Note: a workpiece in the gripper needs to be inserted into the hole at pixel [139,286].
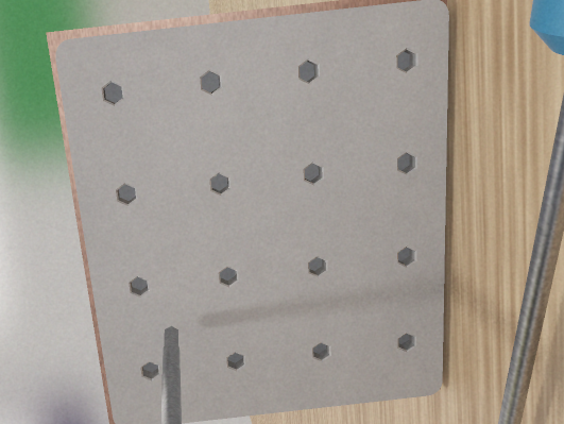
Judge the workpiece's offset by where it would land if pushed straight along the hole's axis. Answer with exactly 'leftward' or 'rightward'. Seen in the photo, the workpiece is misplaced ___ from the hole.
rightward
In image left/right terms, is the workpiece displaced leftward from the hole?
No
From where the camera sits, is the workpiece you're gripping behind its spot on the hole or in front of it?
Behind
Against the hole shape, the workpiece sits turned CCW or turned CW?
CW
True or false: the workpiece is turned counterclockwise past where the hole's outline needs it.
False
